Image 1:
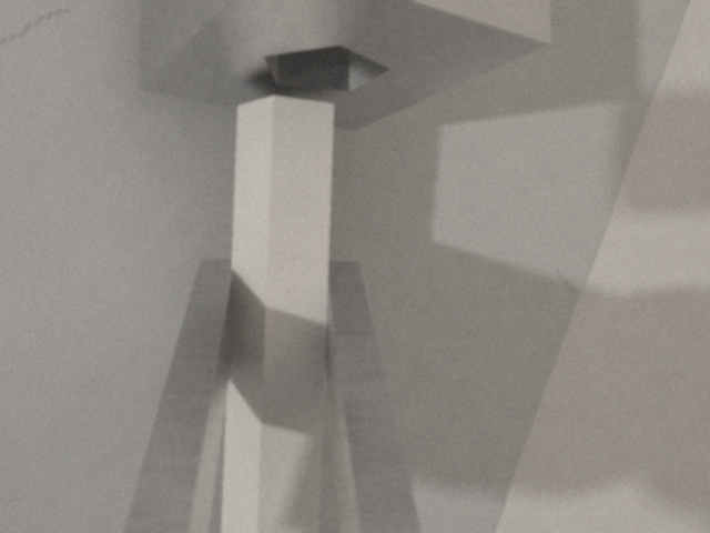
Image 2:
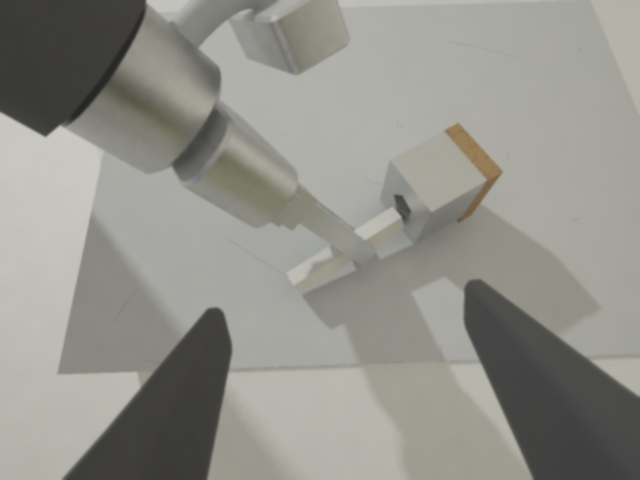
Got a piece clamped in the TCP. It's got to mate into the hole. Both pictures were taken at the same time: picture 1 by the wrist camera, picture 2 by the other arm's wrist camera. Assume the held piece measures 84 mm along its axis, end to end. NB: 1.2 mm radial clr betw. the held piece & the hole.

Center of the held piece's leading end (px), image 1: (290, 108)
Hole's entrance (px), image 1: (324, 70)
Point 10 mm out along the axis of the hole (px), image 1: (323, 134)
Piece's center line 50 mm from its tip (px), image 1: (278, 410)
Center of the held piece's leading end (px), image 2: (396, 217)
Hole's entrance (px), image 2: (402, 205)
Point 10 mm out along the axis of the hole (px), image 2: (389, 212)
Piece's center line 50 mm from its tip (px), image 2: (335, 256)
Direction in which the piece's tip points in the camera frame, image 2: [0.84, -0.52, 0.13]
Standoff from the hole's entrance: 2 mm
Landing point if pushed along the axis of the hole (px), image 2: (399, 215)
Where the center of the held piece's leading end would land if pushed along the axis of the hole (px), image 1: (290, 94)
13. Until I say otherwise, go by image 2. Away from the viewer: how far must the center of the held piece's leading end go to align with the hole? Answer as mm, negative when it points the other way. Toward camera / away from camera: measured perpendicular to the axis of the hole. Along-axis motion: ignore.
-12
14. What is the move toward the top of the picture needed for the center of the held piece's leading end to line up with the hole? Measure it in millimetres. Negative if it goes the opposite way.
5
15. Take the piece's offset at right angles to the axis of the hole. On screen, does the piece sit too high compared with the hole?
No
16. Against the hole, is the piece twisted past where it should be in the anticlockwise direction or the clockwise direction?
anticlockwise
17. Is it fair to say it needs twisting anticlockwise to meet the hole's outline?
No
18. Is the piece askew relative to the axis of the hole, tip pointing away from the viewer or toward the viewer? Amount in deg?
Toward, 4°
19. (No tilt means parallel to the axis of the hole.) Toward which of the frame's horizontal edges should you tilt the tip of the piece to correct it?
Toward the bottom edge
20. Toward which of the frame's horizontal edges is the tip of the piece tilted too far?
Toward the top edge
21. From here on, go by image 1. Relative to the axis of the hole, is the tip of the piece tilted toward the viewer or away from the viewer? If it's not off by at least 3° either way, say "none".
Toward
